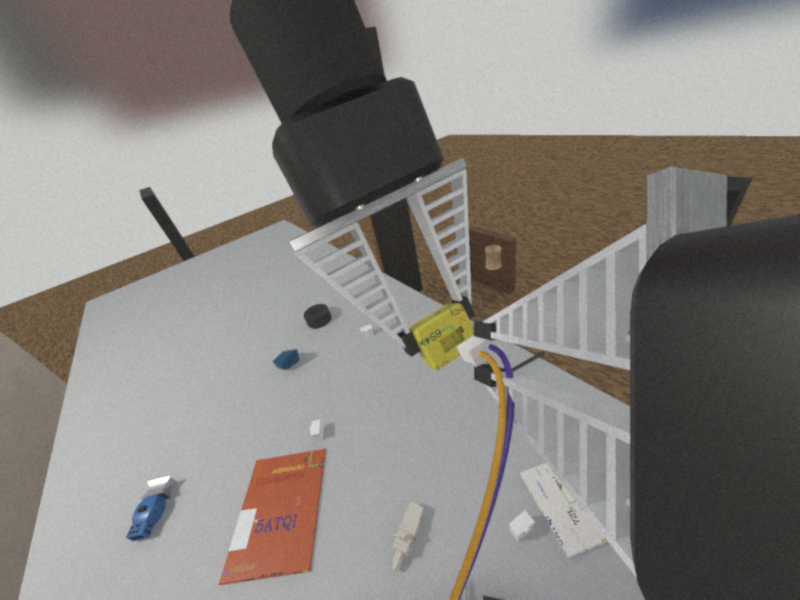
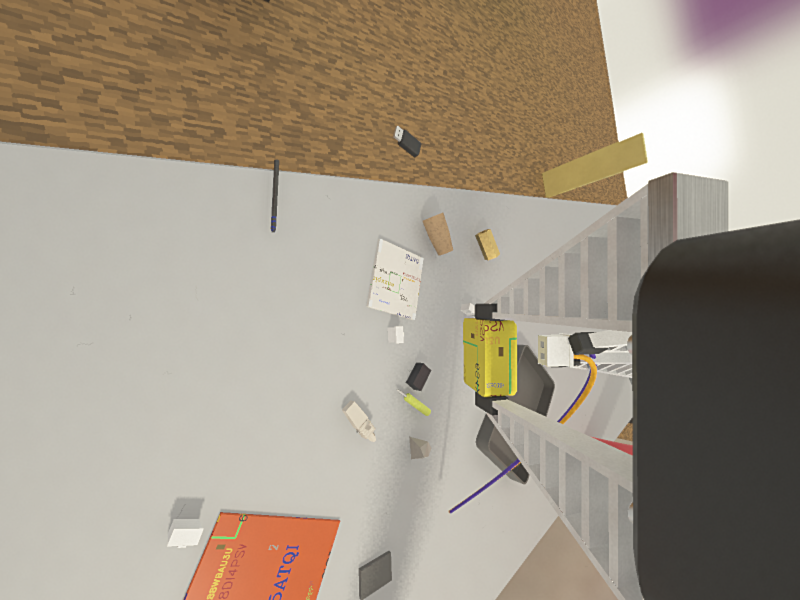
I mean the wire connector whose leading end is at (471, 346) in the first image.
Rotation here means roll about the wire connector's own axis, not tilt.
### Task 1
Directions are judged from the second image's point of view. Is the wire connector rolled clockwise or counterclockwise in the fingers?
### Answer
Clockwise
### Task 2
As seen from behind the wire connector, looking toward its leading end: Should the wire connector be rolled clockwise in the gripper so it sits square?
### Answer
Yes
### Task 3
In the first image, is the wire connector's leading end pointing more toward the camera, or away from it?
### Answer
Away
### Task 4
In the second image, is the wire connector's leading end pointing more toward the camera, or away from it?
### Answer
Toward
